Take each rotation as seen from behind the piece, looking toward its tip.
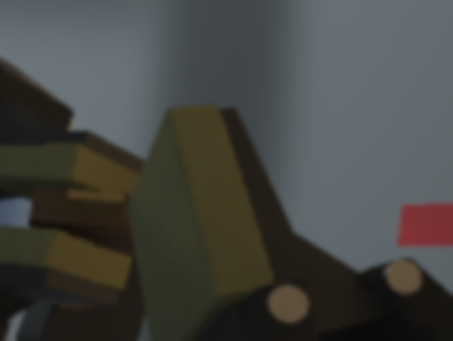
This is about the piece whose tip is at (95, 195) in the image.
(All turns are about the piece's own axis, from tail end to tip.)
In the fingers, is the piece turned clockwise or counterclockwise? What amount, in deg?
Clockwise, 7.0 degrees
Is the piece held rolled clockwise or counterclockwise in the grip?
Clockwise
